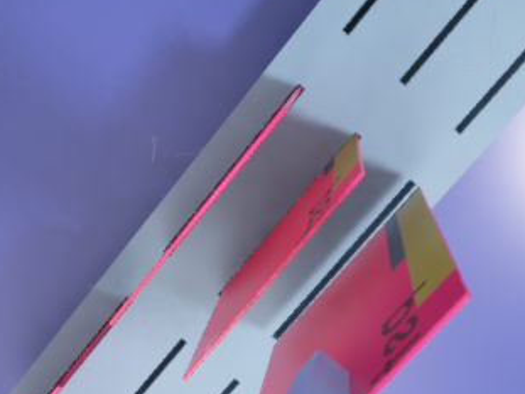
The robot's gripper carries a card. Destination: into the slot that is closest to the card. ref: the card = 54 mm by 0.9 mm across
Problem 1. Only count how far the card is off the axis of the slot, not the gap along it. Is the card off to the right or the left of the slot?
It's off to the right.

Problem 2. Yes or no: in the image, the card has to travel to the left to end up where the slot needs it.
Yes

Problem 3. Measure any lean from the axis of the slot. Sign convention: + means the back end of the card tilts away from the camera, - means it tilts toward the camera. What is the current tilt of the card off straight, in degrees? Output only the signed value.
-2

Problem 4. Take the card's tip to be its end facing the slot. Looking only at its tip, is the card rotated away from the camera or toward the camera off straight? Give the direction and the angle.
Away from the camera, 2°

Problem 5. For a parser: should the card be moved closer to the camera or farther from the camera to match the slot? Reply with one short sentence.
It should be moved farther from the camera.
